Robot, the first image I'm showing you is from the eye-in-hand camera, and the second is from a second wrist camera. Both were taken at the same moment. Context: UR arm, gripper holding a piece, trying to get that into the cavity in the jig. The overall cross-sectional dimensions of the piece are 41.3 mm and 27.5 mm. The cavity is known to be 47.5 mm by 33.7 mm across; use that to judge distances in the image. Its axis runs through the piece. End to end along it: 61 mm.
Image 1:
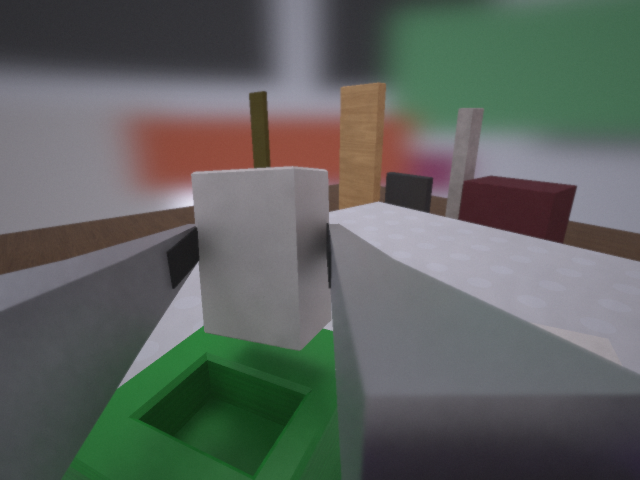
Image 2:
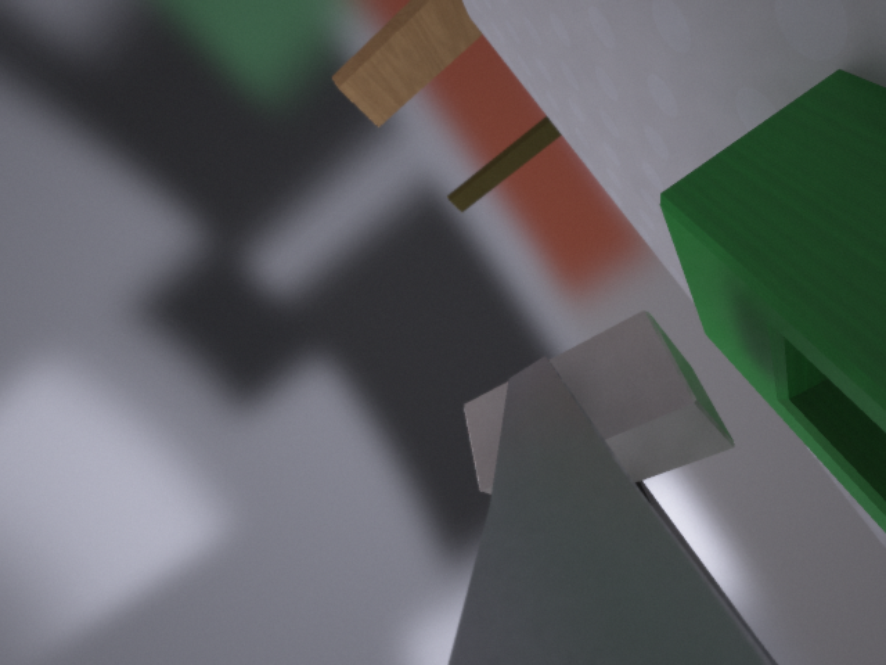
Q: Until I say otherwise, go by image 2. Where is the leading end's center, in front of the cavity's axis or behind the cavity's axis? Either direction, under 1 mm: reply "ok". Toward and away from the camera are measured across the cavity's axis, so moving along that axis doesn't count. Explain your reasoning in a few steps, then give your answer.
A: Image 2: leading end at [693, 380], cavity at [832, 426]
Image 1: leading end at [269, 327], cavity at [225, 402]
Let g be the gap along the axis, d the offset away from image 2's camera, and s the offset downward in image 2
s ≈ -24.1 mm
In image 2 it looks 17.5 mm out along the axis: 0.98 g + 0.21 d + 0.02 s = 17.5
In image 1 it looks 20.1 mm across the axis (right is positive): -0.47 d - 0.88 s = 20.1
Solving: g = 17.8 mm, d = 2.4 mm
Final answer: Behind
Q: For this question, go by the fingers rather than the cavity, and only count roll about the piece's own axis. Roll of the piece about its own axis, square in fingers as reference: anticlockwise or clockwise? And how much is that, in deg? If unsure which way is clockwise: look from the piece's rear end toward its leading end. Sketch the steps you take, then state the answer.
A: Across its leading end, its midline runs from [672, 342] to [717, 423]
Square in the fingers, that would run from [679, 352] to [710, 413]
So it's rolled about 24° clockwise
Final answer: 24 deg clockwise
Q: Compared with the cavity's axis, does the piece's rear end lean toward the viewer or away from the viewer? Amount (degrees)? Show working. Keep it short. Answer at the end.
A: If it were straight, the piece would be seen about 85° from end-on
It's seen about 94° from end-on
Its rear end leans 94 - 85 = 9° away from the viewer, so its leading end points toward the viewer
Final answer: 9 deg away
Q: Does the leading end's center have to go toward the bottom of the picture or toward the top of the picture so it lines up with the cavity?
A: Down
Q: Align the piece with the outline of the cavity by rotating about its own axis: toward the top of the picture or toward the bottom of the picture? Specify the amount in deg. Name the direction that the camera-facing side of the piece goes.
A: 1 deg down
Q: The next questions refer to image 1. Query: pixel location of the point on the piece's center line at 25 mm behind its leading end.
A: [266, 265]
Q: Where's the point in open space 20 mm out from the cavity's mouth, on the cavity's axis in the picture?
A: [219, 355]
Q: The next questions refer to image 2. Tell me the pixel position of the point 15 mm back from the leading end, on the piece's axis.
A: [640, 403]
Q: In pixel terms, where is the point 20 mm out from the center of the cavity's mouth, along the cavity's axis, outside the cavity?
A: [749, 468]
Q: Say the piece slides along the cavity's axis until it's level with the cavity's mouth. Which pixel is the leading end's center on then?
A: [757, 344]
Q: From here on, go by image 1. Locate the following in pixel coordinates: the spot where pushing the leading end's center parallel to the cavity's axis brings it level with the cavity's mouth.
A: [272, 364]
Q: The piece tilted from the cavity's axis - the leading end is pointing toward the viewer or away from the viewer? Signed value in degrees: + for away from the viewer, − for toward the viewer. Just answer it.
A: -11
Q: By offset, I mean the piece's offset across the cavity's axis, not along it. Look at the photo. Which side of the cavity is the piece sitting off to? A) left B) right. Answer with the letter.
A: B
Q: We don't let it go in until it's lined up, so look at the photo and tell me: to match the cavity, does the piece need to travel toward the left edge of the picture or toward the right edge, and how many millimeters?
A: Toward the left edge, 18.7 mm
